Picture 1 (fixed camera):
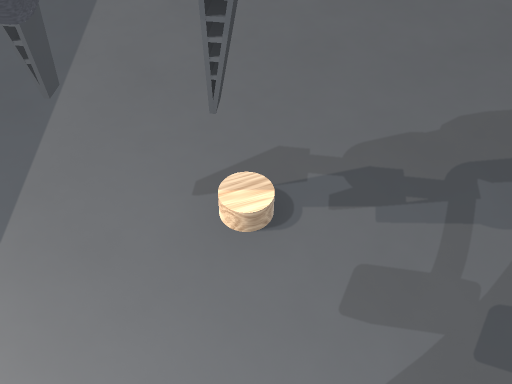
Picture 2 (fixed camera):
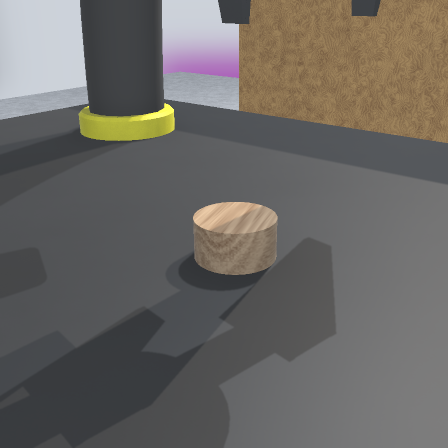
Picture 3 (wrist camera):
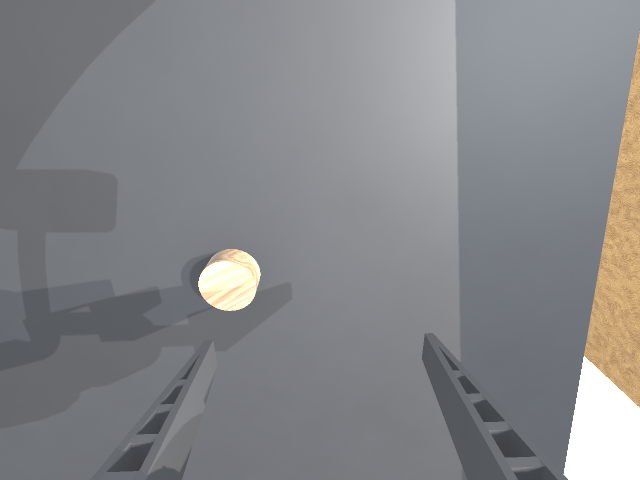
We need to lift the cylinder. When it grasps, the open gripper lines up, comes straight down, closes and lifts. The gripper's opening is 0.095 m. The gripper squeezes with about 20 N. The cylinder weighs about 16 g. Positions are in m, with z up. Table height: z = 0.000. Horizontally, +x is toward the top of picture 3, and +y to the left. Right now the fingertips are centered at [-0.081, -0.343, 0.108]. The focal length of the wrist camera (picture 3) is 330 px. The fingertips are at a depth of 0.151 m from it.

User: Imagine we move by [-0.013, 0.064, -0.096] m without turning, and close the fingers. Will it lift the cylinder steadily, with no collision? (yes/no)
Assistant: yes

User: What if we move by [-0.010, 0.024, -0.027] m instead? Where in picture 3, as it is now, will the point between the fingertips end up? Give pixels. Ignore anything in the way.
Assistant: [274, 330]

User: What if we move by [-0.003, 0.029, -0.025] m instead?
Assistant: [264, 322]
